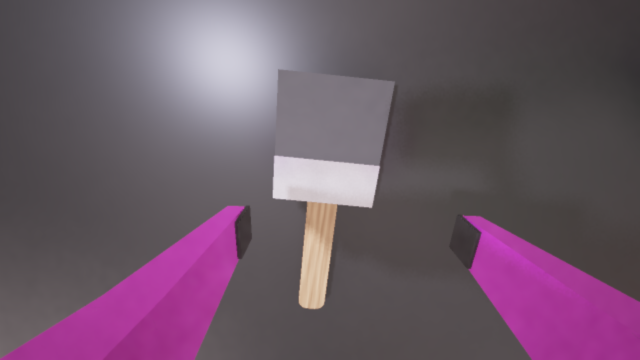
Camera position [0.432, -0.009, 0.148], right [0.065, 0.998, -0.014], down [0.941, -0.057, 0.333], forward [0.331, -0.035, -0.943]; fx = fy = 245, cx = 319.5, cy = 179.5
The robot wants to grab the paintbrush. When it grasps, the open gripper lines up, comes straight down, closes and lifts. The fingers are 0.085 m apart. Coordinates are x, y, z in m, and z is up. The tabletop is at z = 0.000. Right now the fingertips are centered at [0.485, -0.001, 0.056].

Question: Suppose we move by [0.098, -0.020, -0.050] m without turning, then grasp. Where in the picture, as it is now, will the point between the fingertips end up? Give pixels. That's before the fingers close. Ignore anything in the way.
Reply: [320, 308]

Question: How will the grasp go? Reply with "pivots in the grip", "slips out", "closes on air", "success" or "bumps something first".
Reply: slips out
